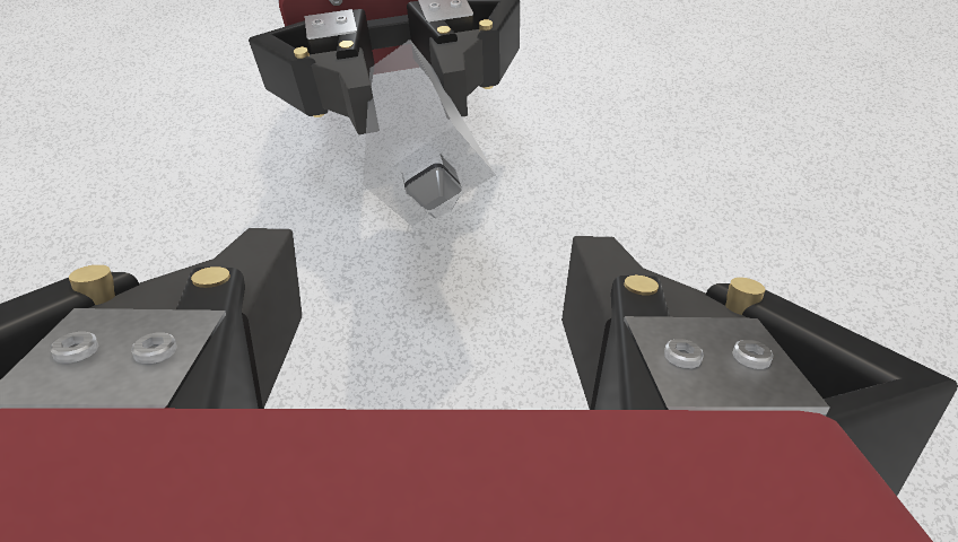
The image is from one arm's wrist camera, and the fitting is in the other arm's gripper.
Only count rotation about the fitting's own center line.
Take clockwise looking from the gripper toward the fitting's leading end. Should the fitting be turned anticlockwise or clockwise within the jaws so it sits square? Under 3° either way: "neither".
Anticlockwise
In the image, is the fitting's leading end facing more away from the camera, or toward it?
Toward
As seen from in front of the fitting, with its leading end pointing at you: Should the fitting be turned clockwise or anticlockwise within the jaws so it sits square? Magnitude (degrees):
30° clockwise
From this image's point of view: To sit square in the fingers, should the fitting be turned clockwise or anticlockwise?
Clockwise
